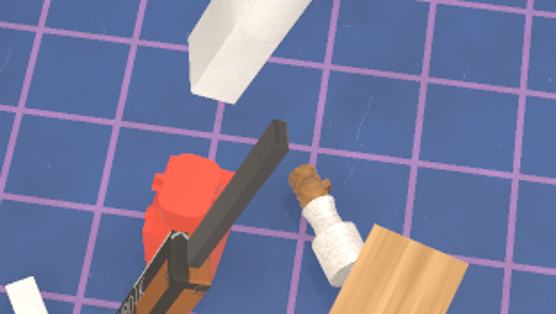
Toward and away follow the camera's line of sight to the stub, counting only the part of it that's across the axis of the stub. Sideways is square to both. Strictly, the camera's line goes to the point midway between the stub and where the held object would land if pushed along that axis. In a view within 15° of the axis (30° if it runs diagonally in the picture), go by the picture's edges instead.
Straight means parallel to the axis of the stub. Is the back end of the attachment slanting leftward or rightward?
It slants rightward.
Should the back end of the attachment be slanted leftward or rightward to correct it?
It should be slanted leftward.
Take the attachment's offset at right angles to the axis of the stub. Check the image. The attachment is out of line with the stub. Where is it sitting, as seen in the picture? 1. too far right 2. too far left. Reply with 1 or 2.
2
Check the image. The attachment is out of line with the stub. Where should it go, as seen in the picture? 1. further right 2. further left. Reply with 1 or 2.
1
